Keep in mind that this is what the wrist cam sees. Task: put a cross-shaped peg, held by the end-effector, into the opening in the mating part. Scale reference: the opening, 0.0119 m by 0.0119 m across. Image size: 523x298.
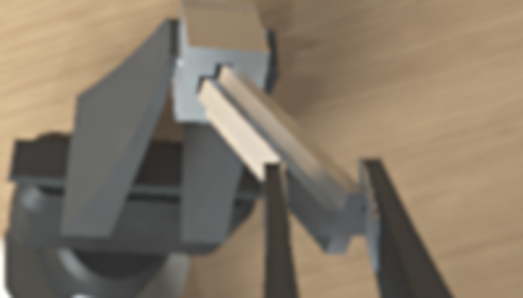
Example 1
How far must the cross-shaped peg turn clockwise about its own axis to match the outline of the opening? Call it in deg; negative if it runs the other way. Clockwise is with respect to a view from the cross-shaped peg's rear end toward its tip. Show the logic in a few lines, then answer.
Across its tip, its midline runs from [214, 115] to [232, 67]
Matched to the opening, that would run from [220, 115] to [226, 67]
So it's rolled about 15° clockwise
=> -15

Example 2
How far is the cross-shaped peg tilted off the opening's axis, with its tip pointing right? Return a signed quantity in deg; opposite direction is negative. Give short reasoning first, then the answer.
Tip at [223, 91]
30 mm back along its center line: [294, 167]
If it were straight, that would be at [241, 185]
The difference has a component of 55.9 px right
At about 5.18 px/mm, that's 55.9 / 5.18 = 10.8 mm
Its rear end leans asin(10.8 / 30) = 21° that way, so its tip points left
=> -21

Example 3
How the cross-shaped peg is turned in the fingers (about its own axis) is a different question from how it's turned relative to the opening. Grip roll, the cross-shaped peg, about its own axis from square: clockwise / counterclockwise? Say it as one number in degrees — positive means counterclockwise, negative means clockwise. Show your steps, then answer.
Across its tip, its midline runs from [214, 115] to [232, 67]
Square in the fingers, that would run from [223, 114] to [222, 68]
So it's rolled about 25° clockwise
=> -25

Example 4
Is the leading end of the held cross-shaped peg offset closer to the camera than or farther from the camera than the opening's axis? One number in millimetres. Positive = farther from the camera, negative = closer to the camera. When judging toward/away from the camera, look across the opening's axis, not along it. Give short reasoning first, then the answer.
Tip at [223, 91], opening at [222, 86]
Gap along the axis ≈ 5.3 mm
Pushed straight in, it lands at [220, 78]
Its miss has a component of 8.5 px closer to the camera
Scale that way ≈ 3.7 px/mm
Offset = 8.5 / 3.7 = 2.3 mm
=> -2.3
